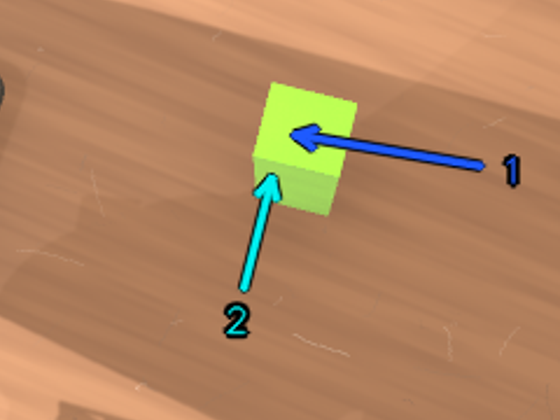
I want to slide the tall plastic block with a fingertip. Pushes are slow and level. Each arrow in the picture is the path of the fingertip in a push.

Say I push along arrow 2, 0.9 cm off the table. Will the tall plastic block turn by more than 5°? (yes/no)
yes
